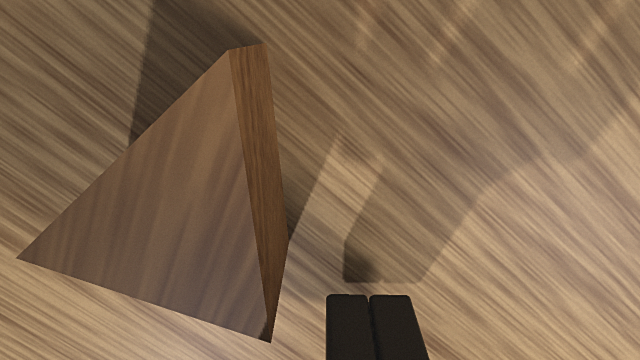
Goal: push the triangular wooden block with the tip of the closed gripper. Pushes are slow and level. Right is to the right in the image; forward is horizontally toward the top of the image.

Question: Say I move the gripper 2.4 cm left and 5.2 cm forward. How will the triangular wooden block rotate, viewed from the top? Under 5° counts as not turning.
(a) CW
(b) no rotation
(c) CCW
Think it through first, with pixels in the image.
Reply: The push goes from [367, 315] to [252, 87].
In the image, it goes mostly up.
The center of mass is at [203, 189]. Projected to the push's height, it's at [215, 174].
The push's line passes right of the center of mass.
Pushing up, right of the center of mass, turns it counterclockwise.
Answer: c

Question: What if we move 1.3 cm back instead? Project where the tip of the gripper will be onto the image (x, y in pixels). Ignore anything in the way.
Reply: [364, 358]

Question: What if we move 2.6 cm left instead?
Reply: [256, 314]

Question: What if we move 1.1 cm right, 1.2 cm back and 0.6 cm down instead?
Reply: [404, 336]
